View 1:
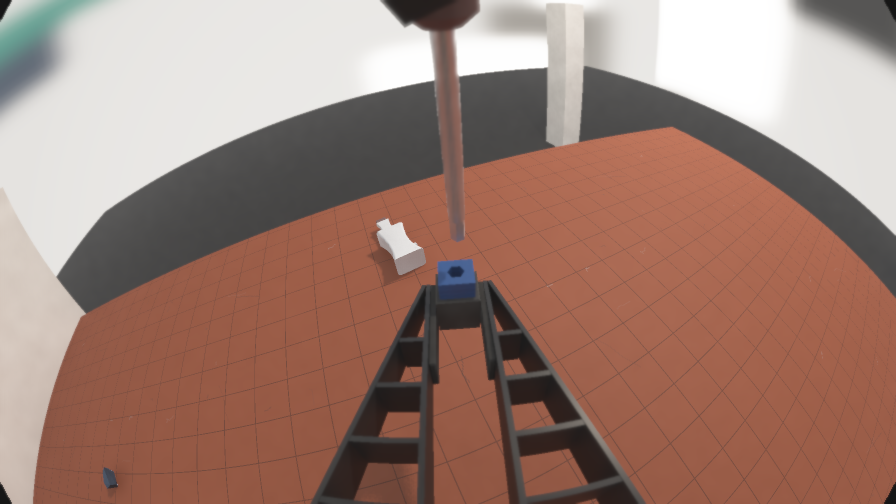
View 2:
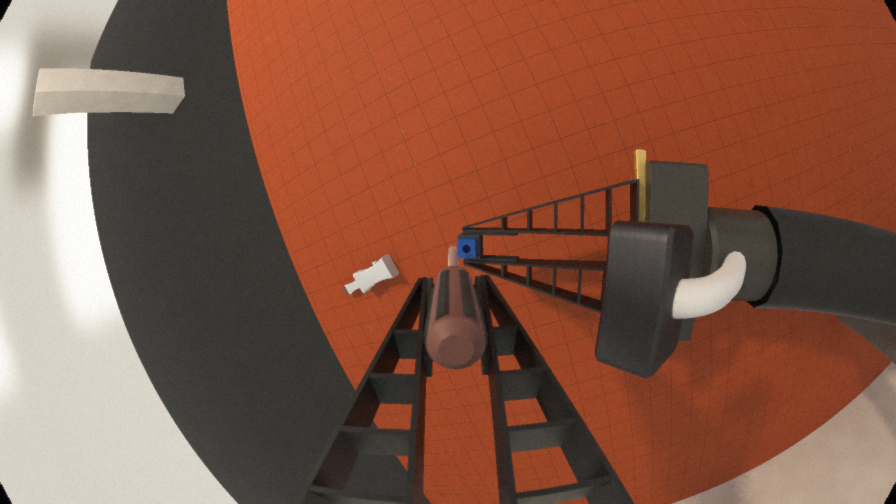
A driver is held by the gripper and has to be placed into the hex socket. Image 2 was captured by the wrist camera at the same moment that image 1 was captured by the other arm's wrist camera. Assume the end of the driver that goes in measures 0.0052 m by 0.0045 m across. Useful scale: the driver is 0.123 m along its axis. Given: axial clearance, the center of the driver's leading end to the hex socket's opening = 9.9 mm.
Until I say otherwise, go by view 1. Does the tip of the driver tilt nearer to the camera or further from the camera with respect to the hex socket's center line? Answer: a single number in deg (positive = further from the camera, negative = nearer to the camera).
14
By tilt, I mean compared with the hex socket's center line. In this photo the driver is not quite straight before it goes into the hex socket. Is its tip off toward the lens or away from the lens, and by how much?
Away from the lens, 14°
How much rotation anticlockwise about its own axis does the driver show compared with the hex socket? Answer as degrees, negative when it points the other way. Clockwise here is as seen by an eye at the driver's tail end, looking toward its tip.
20
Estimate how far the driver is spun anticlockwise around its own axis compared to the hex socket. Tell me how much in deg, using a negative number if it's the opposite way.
20
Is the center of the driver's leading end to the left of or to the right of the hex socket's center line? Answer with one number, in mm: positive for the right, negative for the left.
2
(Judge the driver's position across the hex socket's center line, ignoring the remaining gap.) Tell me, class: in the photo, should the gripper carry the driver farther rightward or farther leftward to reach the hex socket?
It should carry it farther leftward.
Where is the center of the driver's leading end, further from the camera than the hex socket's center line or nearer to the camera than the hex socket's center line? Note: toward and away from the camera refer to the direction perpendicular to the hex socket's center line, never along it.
Further
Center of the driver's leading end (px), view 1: (458, 236)
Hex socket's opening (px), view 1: (455, 271)
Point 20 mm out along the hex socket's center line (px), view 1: (452, 223)
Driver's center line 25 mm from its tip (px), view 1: (454, 181)
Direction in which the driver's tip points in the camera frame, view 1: [0.07, 0.56, 0.83]
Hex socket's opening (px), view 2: (466, 249)
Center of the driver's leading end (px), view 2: (452, 249)
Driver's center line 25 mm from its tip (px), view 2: (453, 258)
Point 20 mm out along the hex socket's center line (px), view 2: (459, 255)
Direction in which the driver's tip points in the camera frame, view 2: [0.01, -0.20, 0.98]
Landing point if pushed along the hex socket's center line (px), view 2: (456, 246)
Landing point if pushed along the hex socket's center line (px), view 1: (459, 258)
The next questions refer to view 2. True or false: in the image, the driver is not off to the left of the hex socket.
False
